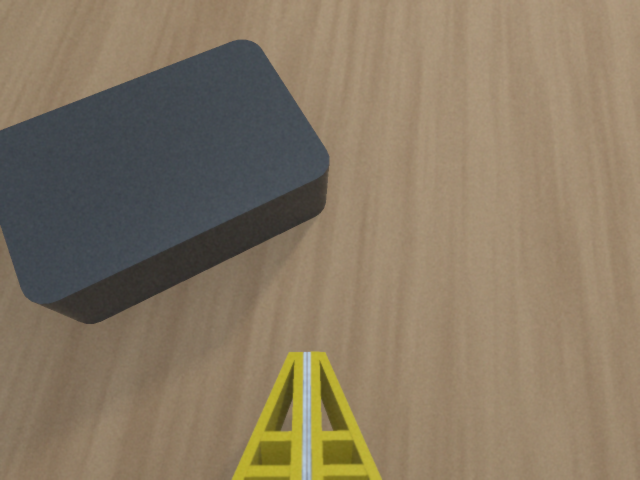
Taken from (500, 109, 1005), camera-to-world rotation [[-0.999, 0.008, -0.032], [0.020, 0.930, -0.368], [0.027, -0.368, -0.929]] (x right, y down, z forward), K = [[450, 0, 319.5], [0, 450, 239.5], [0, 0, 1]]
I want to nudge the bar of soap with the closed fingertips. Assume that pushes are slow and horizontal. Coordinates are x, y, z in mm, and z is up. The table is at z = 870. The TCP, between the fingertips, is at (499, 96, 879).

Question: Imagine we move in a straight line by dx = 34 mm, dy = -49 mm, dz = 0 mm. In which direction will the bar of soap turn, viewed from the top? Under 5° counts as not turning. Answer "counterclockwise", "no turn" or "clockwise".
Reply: no turn

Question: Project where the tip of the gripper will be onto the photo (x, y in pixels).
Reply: (194, 206)
